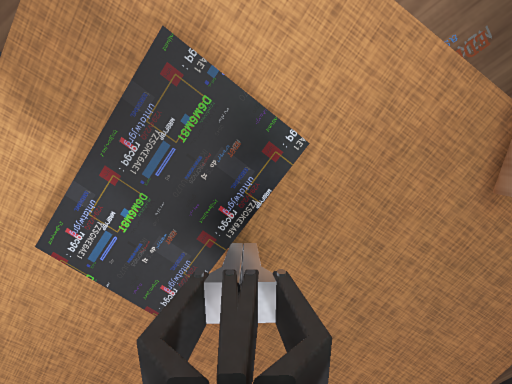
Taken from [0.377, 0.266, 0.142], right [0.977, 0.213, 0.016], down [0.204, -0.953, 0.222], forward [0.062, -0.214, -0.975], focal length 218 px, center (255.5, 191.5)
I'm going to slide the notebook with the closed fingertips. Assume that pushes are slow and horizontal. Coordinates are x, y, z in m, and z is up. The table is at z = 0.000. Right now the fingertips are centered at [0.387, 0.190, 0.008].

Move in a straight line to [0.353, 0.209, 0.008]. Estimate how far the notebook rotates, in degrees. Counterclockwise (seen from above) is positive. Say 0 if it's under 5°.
0

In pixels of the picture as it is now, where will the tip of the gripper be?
[197, 221]

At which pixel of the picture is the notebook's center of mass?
[170, 194]
